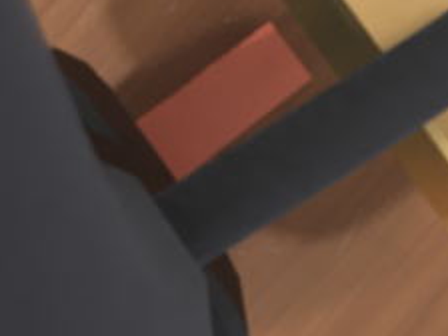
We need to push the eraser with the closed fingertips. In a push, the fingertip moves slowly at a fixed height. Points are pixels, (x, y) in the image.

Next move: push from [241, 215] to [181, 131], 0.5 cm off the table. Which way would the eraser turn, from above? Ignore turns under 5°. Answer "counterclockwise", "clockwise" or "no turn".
clockwise
